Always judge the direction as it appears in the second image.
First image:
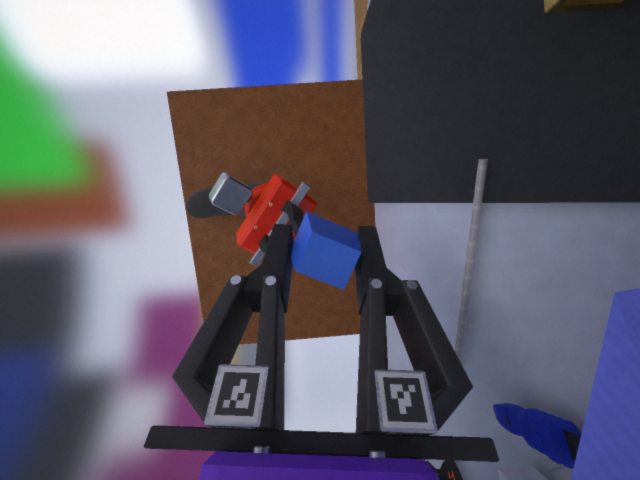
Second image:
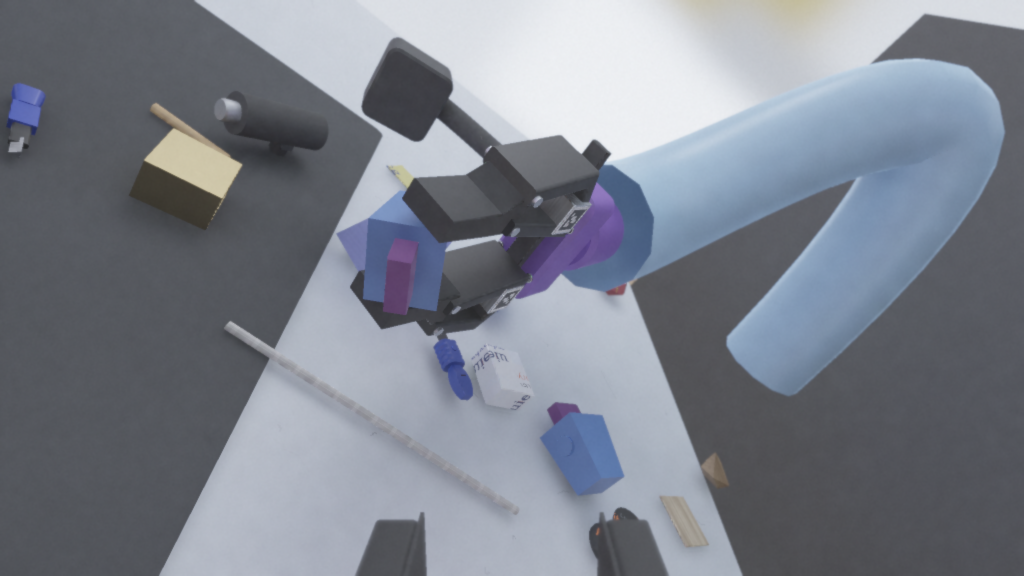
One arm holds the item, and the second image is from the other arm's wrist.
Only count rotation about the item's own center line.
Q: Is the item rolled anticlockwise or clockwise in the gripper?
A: Anticlockwise
